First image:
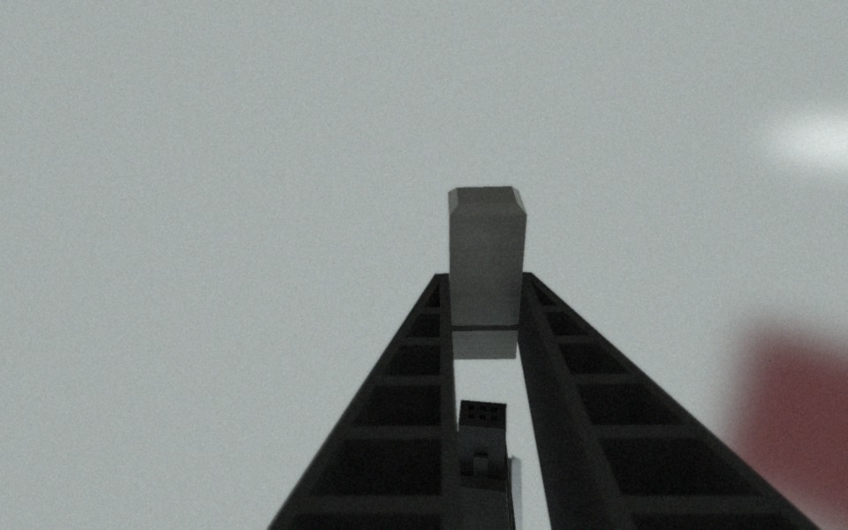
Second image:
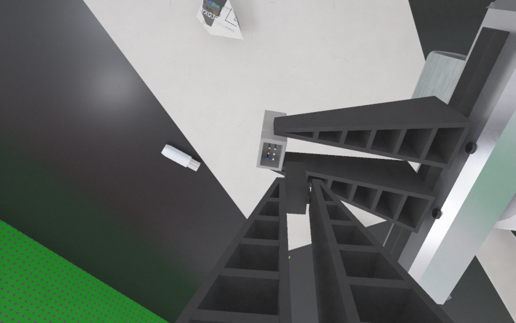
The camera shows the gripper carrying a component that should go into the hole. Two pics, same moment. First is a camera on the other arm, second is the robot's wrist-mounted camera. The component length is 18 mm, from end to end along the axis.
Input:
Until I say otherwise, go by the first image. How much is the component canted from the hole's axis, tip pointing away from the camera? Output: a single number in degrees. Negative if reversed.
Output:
0

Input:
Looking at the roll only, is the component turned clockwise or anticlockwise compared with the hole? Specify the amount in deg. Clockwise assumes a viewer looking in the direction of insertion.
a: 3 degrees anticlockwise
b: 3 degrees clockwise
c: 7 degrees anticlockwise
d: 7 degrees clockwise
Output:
c

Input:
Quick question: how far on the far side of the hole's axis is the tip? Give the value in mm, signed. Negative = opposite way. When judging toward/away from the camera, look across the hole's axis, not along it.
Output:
-10

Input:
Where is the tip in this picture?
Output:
[482, 412]

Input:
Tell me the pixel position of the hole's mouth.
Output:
[481, 344]

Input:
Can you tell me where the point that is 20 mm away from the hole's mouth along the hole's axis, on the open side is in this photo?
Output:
[479, 407]

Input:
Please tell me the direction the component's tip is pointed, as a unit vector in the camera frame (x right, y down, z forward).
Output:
[-0.03, -0.85, -0.52]

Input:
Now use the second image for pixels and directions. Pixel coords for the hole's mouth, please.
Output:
[271, 155]

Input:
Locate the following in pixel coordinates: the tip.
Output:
[294, 173]

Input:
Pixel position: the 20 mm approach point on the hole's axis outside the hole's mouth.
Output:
[269, 180]

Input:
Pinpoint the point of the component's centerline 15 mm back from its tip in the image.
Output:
[295, 194]

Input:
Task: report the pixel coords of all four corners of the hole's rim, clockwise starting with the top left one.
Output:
[263, 142], [283, 145], [278, 168], [259, 165]

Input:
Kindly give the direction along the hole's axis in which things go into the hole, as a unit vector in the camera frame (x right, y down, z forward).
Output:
[0.08, -0.48, 0.87]

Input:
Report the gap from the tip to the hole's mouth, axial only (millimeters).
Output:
12 mm

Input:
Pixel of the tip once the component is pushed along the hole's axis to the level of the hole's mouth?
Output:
[293, 159]

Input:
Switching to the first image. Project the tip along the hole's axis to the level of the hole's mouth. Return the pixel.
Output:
[484, 373]

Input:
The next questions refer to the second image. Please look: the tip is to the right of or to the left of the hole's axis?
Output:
Right

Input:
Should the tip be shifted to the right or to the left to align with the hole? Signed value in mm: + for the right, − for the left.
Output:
-9
